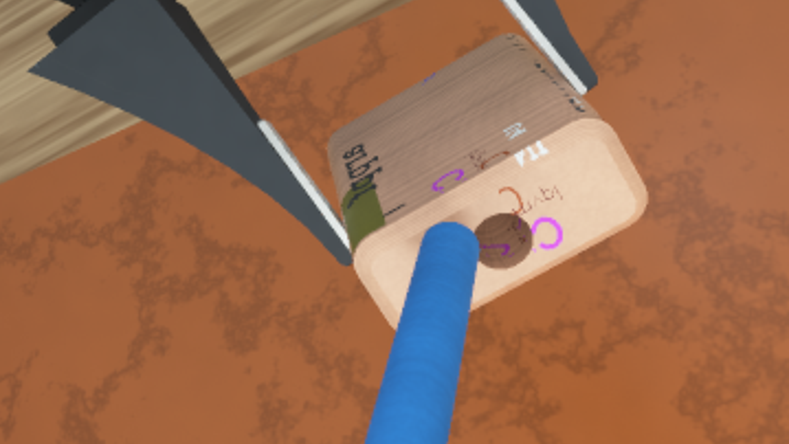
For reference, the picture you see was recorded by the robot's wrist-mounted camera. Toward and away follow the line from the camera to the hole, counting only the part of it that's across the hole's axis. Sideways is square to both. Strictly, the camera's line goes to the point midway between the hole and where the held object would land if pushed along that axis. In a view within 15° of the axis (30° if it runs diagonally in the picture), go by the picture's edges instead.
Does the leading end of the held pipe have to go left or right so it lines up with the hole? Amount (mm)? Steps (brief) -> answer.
Tip at (450, 248), hole at (502, 241)
Gap along the axis ≈ 3.7 mm
Pushed straight in, it lands at (445, 238)
Its miss has a component of 49.2 px left
Scale that way ≈ 6.46 px/mm
Offset = 49.2 / 6.46 = 7.6 mm
So: Right, 7.6 mm
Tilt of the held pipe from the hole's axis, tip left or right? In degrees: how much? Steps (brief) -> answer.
Tip at (450, 248)
50 mm back along its center line: (409, 428)
If it were straight, that would be at (531, 435)
The difference has a component of 106.3 px left
At about 8.81 px/mm, that's 106.3 / 8.81 = 12.1 mm
Its back end leans asin(12.1 / 50) = 14° that way, so its tip points right
So: Right, 14 degrees
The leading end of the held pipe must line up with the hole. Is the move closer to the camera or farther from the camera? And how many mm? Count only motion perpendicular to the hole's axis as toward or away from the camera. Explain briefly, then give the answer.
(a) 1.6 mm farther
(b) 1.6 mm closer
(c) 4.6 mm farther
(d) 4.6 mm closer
Tip at (450, 248), hole at (502, 241)
Gap along the axis ≈ 3.7 mm
Pushed straight in, it lands at (445, 238)
Its miss has a component of 26.3 px closer to the camera
Scale that way ≈ 5.77 px/mm
Offset = 26.3 / 5.77 = 4.6 mm
So: c
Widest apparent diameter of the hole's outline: 63 px
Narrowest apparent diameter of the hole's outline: 55 px
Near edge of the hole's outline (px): (490, 216)
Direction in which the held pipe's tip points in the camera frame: [0.27, -0.32, 0.91]
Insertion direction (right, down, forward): [0.01, -0.33, 0.95]
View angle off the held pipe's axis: 25 degrees
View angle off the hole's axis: 28 degrees
